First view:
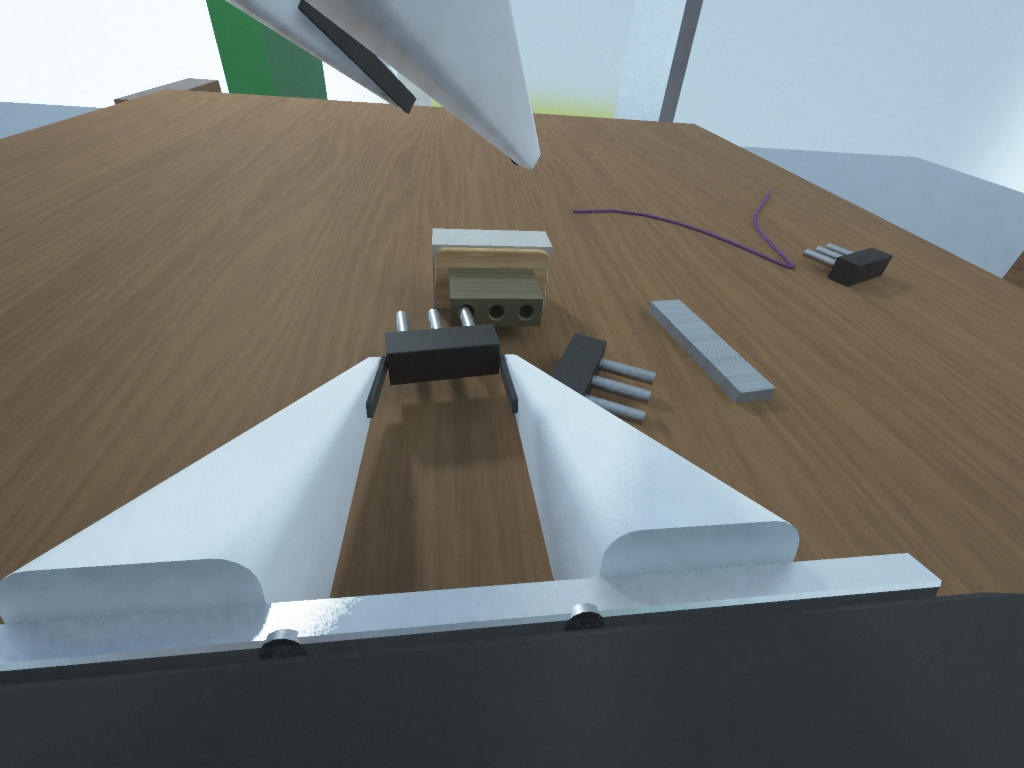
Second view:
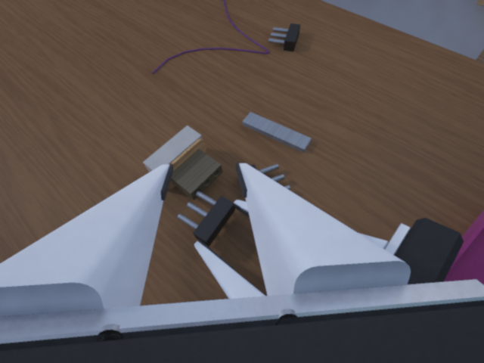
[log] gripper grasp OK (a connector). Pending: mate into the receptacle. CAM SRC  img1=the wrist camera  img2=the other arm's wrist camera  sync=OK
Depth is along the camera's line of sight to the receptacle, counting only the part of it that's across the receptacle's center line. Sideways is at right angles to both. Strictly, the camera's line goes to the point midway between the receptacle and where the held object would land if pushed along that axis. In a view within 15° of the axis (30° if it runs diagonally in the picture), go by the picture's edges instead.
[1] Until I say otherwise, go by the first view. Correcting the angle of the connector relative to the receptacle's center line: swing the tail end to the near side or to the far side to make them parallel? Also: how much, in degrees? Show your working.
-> If it were straight, the connector would be seen about 30° from end-on
It's seen about 31° from end-on
Its tail end leans 31 - 30 = 1° to the far side, so its leading end points to the near side
Answer: 1° to the near side
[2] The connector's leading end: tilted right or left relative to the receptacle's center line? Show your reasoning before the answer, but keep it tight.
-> Leading end at [433, 314]
30 mm back along its center line: [444, 358]
If it were straight, that would be at [432, 359]
The difference has a component of 11.5 px right
At about 3.0 px/mm, that's 11.5 / 3.0 = 3.8 mm
Its tail end leans asin(3.8 / 30) = 7° that way, so its leading end points left
Answer: Left
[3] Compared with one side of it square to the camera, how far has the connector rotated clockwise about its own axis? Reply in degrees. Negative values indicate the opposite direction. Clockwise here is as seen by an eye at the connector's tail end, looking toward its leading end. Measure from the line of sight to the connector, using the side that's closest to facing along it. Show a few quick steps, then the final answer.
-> Across its leading end, its midline runs from [395, 317] to [469, 311]
Square to the camera, that would run from [396, 322] to [469, 306]
So it's rolled about 9° clockwise
Answer: 9
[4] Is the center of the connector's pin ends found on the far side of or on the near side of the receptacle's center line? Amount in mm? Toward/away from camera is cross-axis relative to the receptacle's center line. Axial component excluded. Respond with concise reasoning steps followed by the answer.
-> The first view: leading end at [433, 314], receptacle at [496, 312]
The second view: leading end at [188, 204], receptacle at [207, 182]
Let g be the gap along the axis, d the offset away from the first view's camera, and s the offset to the right in the first view
s ≈ -24.6 mm
In the first view it looks -3.9 mm out along the axis: 0.51 g + 0.85 d + 0.11 s = -3.9
In the second view it looks -1.1 mm out along the axis: 0.89 g + 0.44 d + 0.1 s = -1.1
Solving: g = 3.2 mm, d = -3.3 mm
Answer: 3.3 mm to the near side
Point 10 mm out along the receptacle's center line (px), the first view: [499, 326]
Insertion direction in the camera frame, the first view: [-0.12, -0.62, 0.78]
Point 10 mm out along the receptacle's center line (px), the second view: [215, 189]
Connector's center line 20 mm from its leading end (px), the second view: [208, 216]
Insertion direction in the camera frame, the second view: [-0.76, -0.54, 0.36]
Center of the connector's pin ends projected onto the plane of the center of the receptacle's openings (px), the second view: [186, 202]
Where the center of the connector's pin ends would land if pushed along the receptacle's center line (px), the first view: [433, 310]
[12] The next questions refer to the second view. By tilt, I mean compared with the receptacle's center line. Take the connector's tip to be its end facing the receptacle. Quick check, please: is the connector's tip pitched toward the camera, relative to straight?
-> Yes
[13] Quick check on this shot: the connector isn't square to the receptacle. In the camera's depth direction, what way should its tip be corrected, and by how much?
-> Away from the camera, 2°
